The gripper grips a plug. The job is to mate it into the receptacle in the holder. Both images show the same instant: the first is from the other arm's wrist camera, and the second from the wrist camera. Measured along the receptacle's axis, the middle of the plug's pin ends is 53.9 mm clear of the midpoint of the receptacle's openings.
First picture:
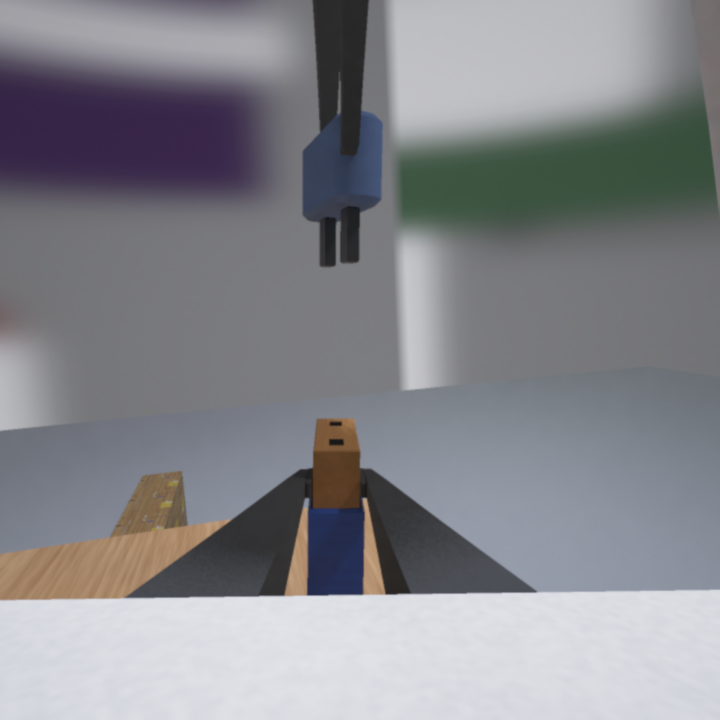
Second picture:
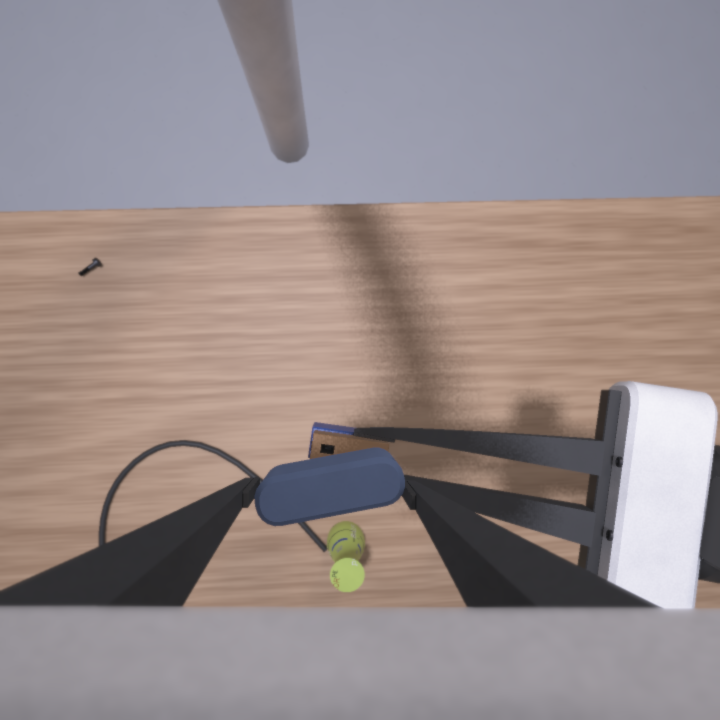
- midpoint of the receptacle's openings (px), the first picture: (336, 432)
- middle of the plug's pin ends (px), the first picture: (337, 265)
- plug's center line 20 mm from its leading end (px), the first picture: (338, 202)
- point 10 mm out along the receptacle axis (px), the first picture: (336, 401)
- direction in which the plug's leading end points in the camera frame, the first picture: [-0.02, 0.99, 0.12]
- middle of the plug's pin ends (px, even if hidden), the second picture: (330, 468)
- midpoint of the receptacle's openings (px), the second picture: (349, 452)
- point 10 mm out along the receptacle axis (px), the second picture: (350, 455)
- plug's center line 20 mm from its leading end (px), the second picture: (330, 478)
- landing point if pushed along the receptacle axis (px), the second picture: (331, 449)
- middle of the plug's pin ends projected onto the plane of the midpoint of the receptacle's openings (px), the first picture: (336, 425)

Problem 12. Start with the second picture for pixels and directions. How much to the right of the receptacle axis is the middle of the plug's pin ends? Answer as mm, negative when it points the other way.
-8.9

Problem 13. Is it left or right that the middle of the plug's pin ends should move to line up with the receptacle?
right

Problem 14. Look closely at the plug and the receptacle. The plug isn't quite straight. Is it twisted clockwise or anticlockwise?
anticlockwise

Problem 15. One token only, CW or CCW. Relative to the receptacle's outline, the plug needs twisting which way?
CW

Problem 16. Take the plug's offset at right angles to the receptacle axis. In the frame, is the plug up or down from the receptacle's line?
It's up from the line in the frame.

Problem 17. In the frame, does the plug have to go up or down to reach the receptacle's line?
It has to go down in the frame.

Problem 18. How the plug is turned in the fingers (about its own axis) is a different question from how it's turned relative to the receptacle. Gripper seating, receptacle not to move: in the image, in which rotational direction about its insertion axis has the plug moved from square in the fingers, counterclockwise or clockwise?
Counterclockwise

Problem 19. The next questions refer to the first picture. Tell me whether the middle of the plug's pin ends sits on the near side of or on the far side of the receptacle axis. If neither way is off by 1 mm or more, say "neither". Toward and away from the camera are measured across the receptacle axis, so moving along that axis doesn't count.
far side

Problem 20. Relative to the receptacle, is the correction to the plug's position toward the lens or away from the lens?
Toward the lens
